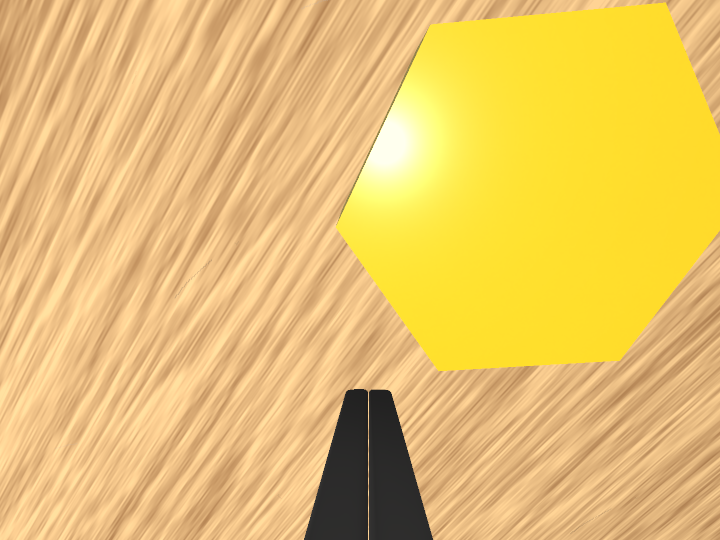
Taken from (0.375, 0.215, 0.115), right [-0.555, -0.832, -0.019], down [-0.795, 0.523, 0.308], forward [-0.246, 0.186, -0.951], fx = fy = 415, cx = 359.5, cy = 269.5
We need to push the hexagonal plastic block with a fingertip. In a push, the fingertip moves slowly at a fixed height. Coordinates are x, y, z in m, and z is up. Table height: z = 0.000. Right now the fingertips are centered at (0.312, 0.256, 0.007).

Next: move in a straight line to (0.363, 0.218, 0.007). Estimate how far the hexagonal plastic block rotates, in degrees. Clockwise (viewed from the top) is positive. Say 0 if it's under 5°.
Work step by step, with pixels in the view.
The push goes from (368, 397) to (383, 184).
In the view, it goes mostly up.
The center of mass is at (517, 203). Projected to the push's height, it's at (511, 201).
The push's line passes left of the center of mass.
Pushing up, left of the center of mass, turns it clockwise.
Answer: 25

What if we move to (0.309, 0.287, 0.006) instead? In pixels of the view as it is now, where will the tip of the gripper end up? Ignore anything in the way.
(293, 446)
